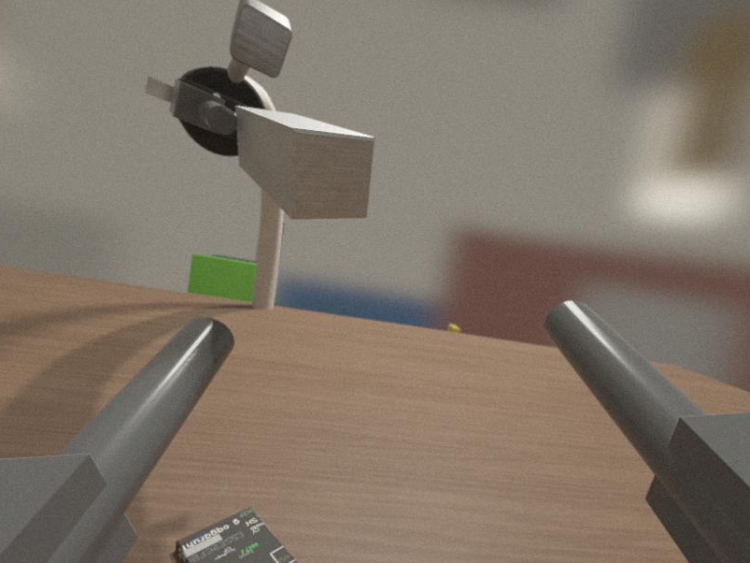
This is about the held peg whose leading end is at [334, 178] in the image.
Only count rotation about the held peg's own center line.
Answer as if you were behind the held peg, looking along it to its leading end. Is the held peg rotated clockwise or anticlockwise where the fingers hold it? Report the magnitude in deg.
Clockwise, 17°

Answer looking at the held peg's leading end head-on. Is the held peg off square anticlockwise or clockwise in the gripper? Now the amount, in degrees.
Anticlockwise, 17°

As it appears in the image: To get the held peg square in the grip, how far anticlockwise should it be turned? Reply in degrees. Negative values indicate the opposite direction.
-17
